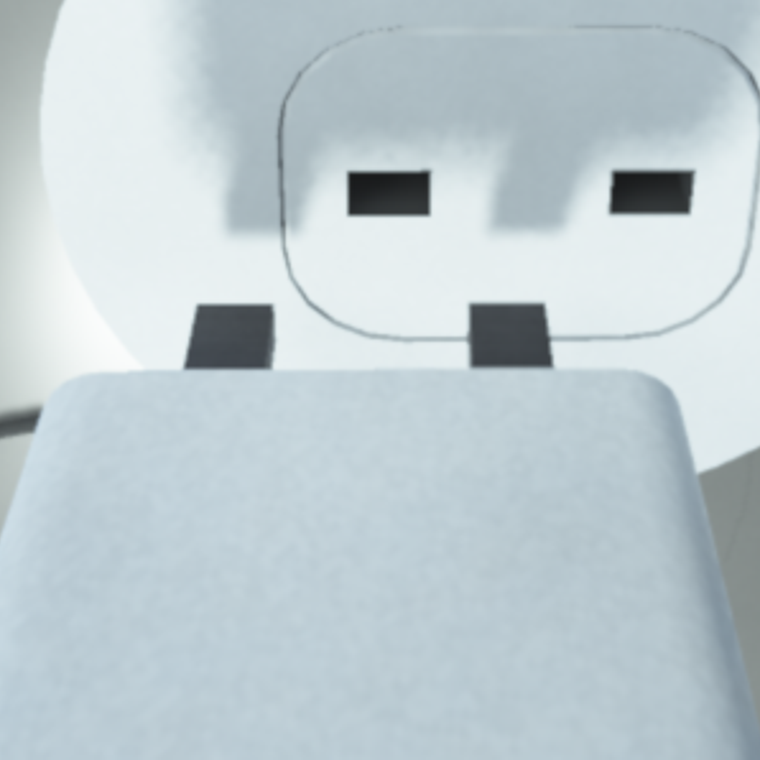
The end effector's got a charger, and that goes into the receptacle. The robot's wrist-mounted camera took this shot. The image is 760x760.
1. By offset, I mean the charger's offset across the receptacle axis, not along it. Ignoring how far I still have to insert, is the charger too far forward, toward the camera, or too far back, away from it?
It's too far back.
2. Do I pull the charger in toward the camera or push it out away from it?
Pull it in toward the camera, 7.6 mm.
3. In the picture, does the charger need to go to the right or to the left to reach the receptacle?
It needs to go to the right.
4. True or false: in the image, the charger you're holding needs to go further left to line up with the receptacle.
False
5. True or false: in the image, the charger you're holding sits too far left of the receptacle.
True
